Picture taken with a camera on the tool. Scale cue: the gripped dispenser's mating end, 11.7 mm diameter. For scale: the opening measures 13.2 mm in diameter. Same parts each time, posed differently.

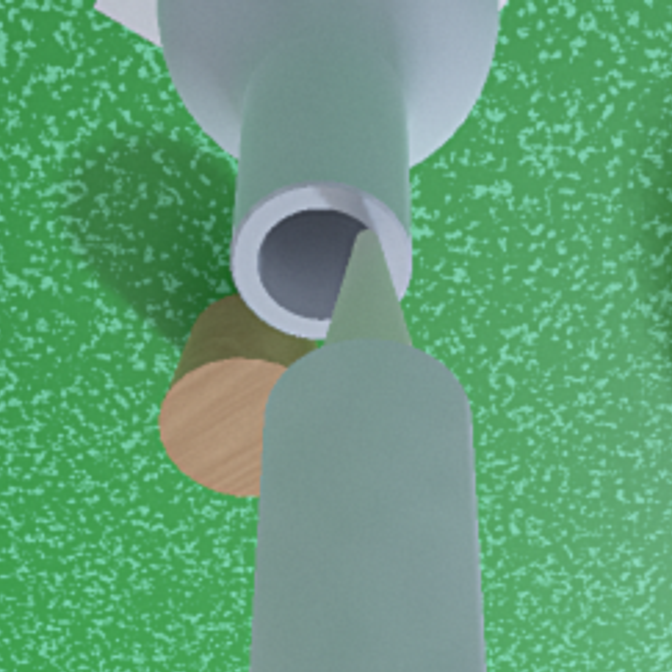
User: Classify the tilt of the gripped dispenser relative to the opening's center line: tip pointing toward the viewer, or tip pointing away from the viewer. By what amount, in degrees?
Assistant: 0°
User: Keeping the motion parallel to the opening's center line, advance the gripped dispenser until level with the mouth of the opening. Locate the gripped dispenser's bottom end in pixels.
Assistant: [367, 237]

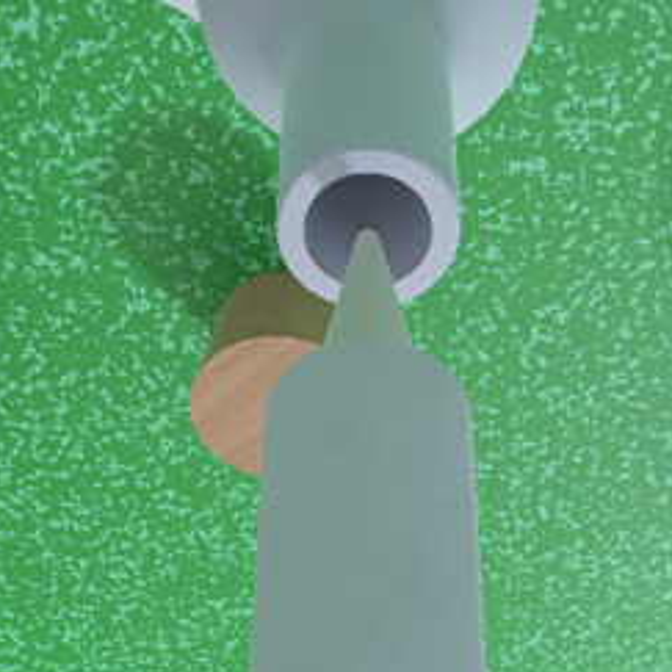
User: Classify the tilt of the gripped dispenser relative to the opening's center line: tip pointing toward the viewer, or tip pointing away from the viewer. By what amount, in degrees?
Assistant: 0°
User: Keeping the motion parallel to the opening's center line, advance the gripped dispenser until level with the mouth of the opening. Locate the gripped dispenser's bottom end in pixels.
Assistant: [367, 232]

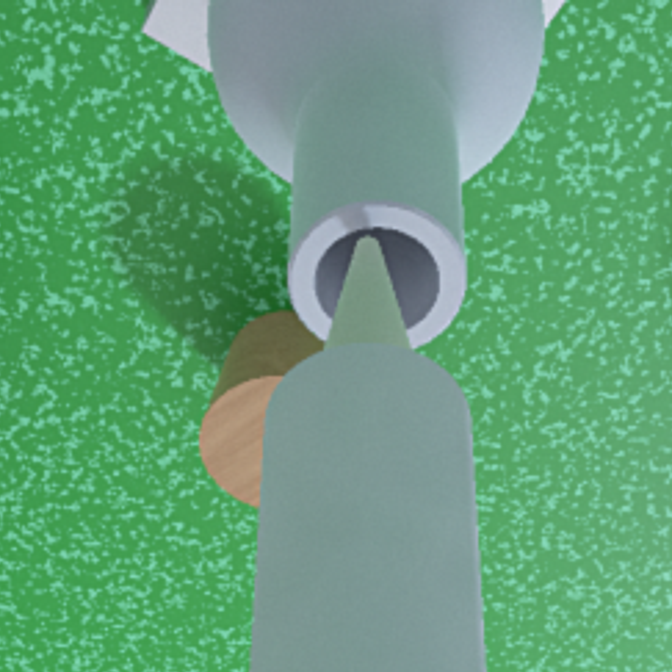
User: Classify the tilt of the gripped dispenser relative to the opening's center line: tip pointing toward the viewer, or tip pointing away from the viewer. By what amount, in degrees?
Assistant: 0°
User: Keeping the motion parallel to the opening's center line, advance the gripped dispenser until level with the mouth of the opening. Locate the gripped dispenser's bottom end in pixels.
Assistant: [367, 240]

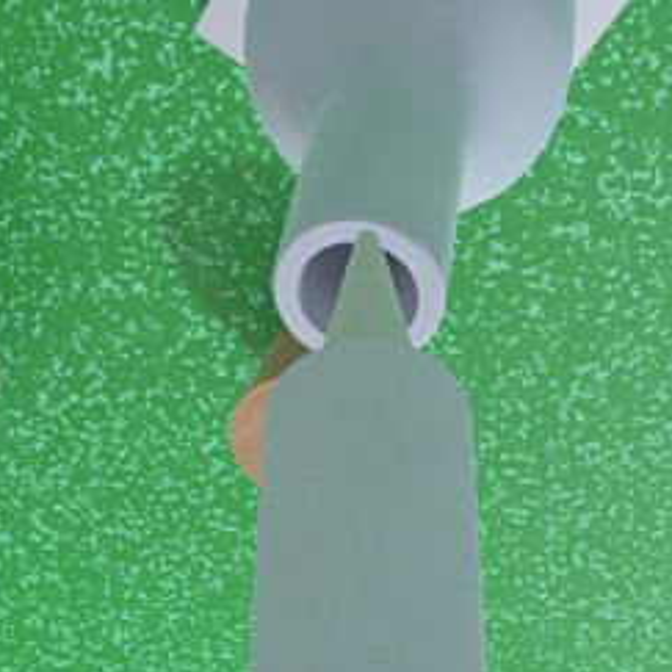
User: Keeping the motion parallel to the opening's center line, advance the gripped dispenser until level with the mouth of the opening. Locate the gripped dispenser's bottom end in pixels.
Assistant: [372, 219]

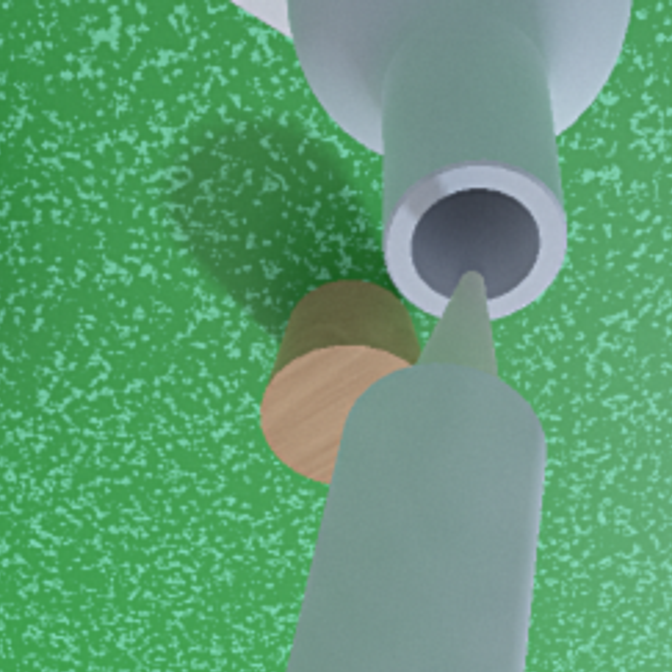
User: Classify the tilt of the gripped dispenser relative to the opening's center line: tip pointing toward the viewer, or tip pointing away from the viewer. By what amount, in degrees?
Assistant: 4° away
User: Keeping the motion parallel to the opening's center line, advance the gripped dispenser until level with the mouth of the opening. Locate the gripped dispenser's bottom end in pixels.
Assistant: [471, 272]
